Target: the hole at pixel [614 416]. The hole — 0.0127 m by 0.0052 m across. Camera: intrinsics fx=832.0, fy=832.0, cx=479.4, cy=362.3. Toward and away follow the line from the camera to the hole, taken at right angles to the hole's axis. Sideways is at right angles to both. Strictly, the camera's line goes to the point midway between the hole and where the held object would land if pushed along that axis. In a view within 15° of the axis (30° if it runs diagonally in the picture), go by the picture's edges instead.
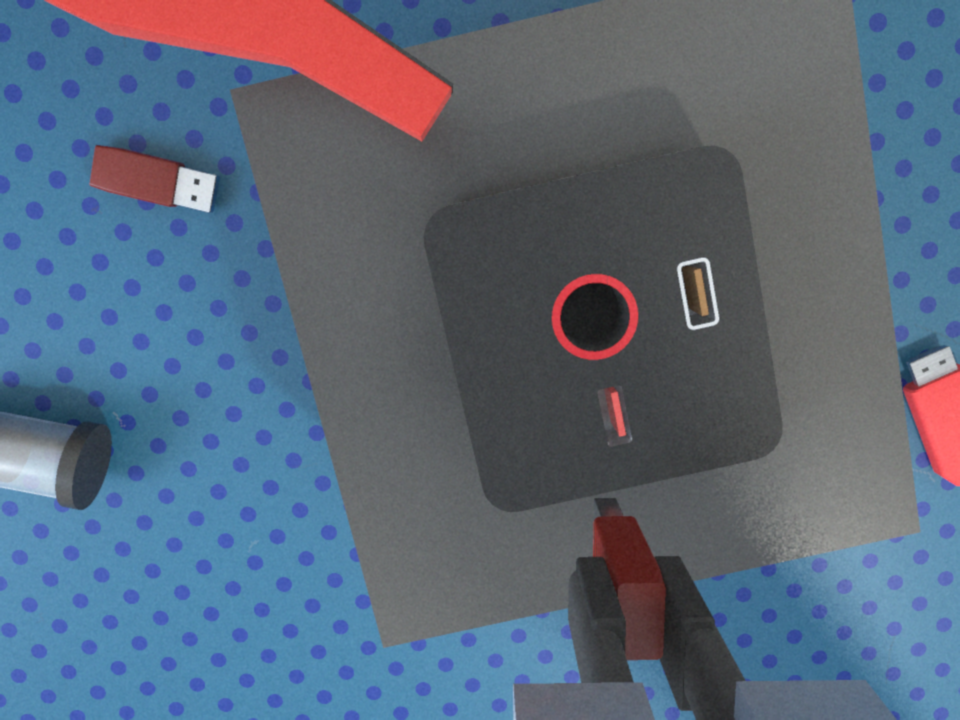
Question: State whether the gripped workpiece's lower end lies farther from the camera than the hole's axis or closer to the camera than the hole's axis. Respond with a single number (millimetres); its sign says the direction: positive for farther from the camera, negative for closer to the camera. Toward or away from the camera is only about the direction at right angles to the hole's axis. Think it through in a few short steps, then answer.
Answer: Tip at (604,525), hole at (614,416)
Gap along the axis ≈ 10.5 mm
Pushed straight in, it lands at (596,506)
Its miss has a component of 72.5 px farther from the camera
Scale that way ≈ 4.49 px/mm
Offset = 72.5 / 4.49 = 16.1 mm
Final answer: 16.1

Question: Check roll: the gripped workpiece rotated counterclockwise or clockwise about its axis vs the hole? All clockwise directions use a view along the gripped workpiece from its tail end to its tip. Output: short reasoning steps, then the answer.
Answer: Across its tip, its midline runs from (593,525) to (615,525)
Matched to the hole, that would run from (593,527) to (615,523)
So it's rolled about 12° clockwise
Final answer: Clockwise

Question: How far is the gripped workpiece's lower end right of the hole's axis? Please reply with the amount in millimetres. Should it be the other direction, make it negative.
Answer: -12.1

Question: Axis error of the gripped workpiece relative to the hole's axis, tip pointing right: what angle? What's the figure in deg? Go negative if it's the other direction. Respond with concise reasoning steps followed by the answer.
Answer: Tip at (604,525)
30 mm back along its center line: (631,597)
If it were straight, that would be at (633,595)
The difference has a component of 2.4 px left
At about 6.0 px/mm, that's 2.4 / 6.0 = 0.4 mm
Its tail end leans asin(0.4 / 30) = 1° that way, so its tip points right
Final answer: 1
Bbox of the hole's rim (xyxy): [597, 384, 632, 447]
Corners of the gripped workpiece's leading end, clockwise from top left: (593,497), (616,497), (614,553), (592,553)
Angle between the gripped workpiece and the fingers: 0°
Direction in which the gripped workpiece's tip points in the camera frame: [0.00, -0.21, 0.98]
